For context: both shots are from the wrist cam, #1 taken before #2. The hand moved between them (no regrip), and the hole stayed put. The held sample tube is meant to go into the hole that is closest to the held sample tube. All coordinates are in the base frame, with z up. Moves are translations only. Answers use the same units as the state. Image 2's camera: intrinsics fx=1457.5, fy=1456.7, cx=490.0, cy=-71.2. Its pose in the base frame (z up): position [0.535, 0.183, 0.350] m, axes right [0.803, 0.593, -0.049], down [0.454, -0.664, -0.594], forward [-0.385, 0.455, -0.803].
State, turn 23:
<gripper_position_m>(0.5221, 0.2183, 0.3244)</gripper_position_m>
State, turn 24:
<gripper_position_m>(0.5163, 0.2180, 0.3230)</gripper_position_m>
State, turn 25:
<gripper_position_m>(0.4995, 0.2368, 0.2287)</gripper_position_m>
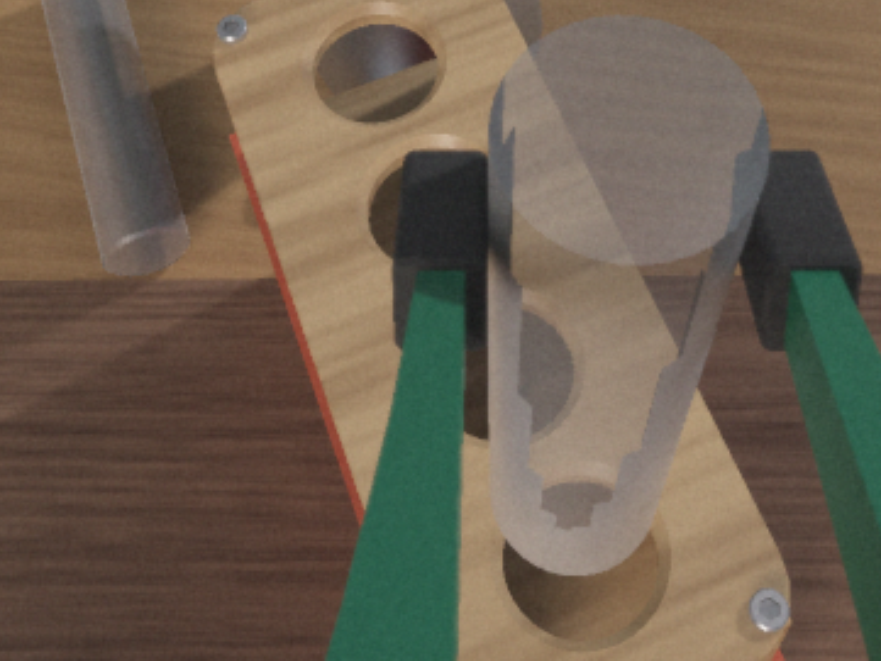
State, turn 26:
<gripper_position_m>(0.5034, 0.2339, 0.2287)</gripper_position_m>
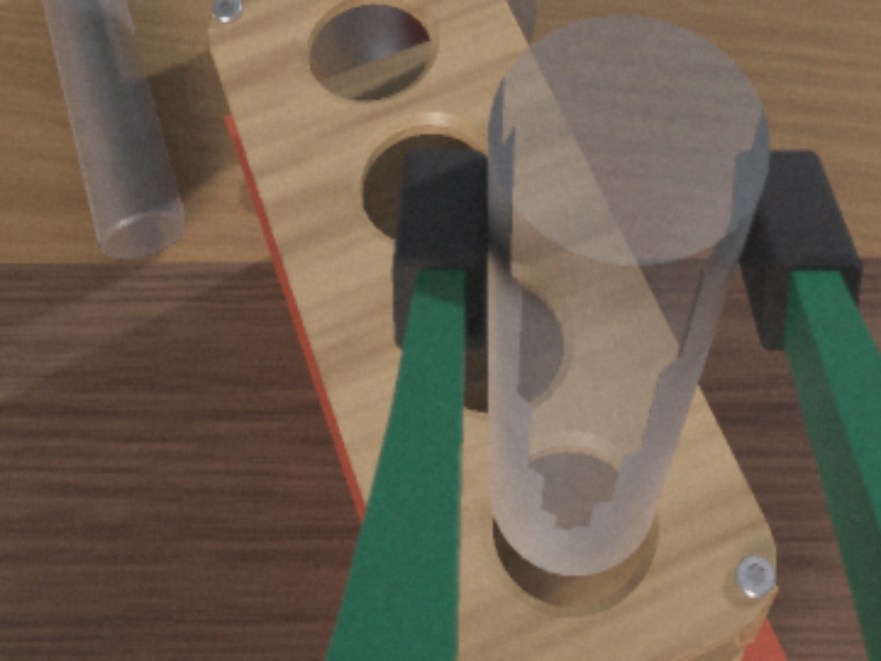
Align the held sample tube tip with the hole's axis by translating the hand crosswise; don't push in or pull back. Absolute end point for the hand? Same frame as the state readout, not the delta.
(0.5006, 0.2367, 0.2287)
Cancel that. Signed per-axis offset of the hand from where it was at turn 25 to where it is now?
(0.0039, -0.0029, 0.0000)
